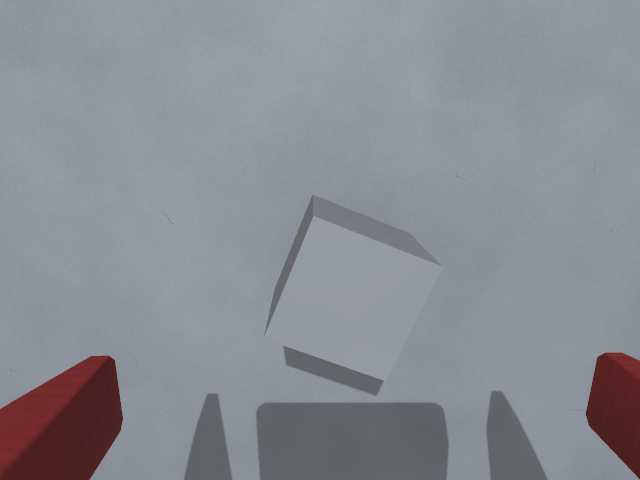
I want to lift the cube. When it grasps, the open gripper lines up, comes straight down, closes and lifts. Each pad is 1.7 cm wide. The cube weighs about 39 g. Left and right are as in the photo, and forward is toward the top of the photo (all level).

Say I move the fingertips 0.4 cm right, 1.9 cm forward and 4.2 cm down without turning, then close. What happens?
It's held firmly, and lifts cleanly.

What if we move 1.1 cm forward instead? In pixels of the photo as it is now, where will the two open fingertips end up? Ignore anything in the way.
(111, 341) and (600, 338)
